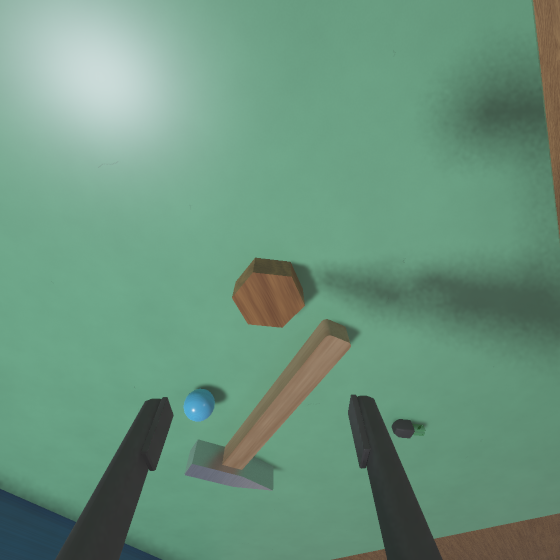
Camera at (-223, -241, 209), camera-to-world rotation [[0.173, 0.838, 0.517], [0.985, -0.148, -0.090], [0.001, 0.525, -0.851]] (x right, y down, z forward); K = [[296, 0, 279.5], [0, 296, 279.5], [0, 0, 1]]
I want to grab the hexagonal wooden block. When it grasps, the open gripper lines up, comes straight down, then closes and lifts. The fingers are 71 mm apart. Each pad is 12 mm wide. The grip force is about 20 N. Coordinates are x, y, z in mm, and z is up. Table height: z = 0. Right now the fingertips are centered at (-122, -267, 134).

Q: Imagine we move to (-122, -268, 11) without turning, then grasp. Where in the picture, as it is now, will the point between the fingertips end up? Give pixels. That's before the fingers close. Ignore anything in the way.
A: (267, 259)

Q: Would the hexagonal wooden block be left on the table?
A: Yes.
